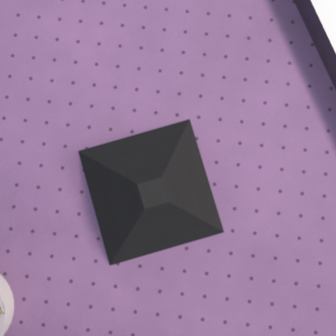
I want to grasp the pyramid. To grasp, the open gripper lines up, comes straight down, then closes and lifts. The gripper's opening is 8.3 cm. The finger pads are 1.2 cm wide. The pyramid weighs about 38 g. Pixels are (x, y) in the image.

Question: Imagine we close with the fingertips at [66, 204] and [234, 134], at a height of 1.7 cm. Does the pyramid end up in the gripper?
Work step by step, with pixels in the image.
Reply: Way in: clear.
The fingers overlap it by 1.4 cm from their tips.
They meet a corner or a slope.
That's too steep for friction to hold.
Answer: No
